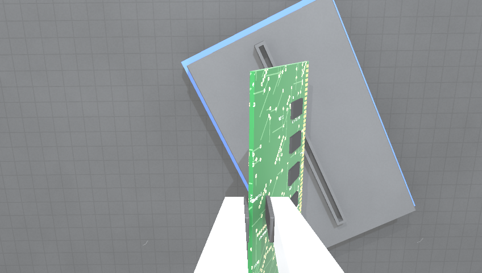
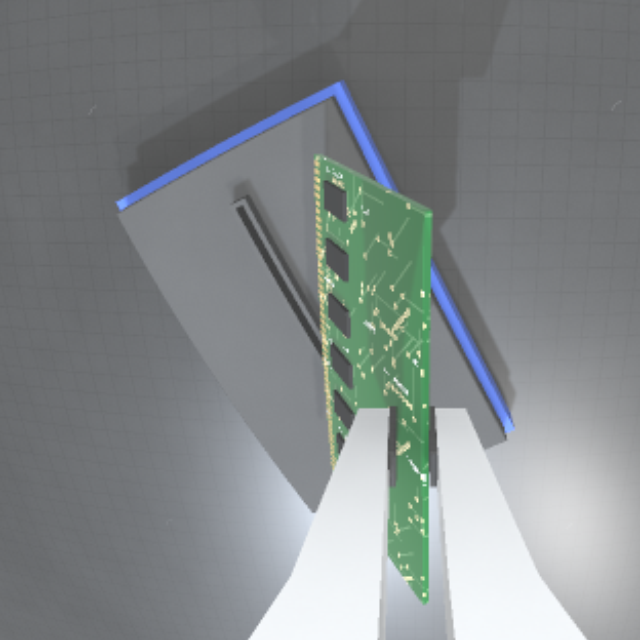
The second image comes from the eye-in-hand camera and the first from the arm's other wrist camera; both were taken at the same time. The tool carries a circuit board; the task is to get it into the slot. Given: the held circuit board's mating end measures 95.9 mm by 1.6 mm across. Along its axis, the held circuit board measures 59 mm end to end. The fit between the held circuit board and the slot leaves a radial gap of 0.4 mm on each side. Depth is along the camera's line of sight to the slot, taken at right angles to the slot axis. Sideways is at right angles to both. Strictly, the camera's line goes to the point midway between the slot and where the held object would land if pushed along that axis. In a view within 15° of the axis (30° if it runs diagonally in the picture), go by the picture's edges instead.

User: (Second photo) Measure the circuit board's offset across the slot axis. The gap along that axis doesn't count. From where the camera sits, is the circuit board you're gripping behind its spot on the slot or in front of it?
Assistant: In front
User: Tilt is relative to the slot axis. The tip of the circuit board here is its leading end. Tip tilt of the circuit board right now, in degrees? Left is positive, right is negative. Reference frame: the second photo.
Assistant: +25°
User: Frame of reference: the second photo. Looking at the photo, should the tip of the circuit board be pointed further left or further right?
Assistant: It should be pointed further right.
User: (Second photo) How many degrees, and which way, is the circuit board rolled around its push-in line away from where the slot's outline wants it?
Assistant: 26° clockwise.
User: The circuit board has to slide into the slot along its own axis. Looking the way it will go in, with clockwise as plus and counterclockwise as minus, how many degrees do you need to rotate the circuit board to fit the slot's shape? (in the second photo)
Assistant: -26°
